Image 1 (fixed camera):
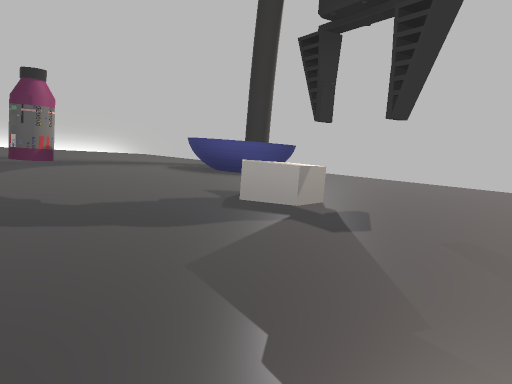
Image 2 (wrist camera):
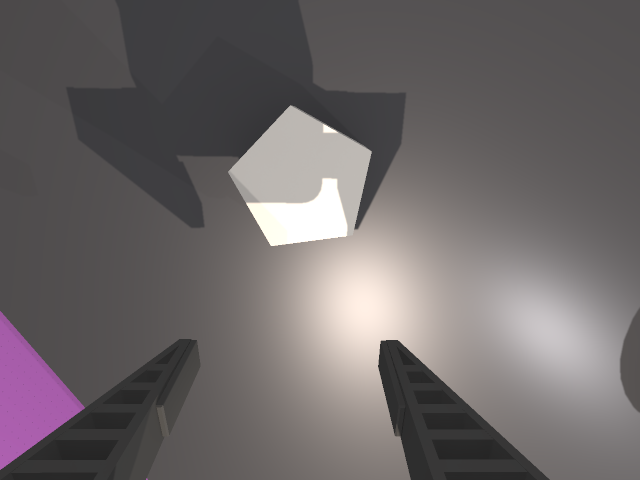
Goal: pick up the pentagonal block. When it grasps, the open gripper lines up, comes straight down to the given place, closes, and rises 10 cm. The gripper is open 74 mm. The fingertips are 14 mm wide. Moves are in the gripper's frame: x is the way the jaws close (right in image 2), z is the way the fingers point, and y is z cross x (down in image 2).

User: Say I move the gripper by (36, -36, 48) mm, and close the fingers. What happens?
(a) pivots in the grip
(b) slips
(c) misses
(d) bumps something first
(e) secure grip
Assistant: d

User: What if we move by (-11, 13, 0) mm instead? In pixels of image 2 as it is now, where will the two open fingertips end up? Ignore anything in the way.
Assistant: (175, 378) and (350, 378)

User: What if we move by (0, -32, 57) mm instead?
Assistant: (227, 231) and (365, 233)
